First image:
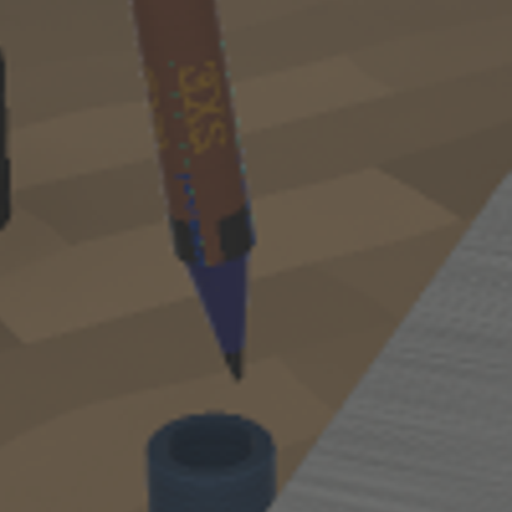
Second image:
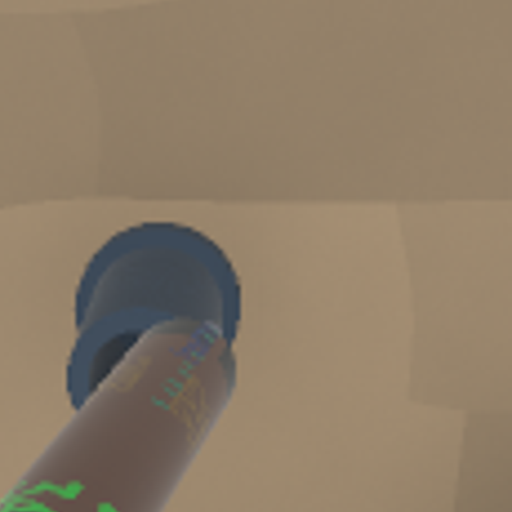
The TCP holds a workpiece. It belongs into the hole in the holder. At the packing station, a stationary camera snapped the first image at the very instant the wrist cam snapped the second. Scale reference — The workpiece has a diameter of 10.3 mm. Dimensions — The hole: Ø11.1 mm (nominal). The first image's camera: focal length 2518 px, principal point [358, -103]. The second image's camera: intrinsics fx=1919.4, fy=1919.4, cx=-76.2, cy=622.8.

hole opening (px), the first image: [210, 444]
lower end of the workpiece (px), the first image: [238, 379]
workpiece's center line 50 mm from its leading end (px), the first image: [175, 15]
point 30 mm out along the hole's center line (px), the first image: [205, 222]
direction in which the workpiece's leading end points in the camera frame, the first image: [0.13, 0.93, 0.35]
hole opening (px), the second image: [139, 380]
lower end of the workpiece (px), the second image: [215, 326]
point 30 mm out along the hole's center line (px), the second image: [115, 477]
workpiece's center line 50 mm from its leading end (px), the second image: [114, 466]
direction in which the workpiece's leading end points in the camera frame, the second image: [0.30, -0.36, 0.88]
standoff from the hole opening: 3.2 mm
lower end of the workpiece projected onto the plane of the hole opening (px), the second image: [216, 318]
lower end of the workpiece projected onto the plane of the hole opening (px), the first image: [238, 401]
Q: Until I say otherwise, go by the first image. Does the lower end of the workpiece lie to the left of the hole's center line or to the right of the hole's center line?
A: right
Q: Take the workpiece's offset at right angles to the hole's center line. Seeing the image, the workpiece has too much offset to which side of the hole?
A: The right
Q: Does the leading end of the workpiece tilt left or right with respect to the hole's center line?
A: right
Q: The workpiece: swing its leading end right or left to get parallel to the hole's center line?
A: left
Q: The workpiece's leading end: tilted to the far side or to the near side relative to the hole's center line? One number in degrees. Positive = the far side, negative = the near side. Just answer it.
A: 1
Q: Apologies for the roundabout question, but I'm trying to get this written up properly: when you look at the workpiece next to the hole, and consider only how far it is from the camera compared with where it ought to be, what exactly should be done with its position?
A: Move it closer to the camera
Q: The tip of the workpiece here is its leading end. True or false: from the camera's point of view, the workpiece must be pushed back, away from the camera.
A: False
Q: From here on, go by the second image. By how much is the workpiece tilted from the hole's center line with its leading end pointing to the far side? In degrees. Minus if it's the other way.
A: 1
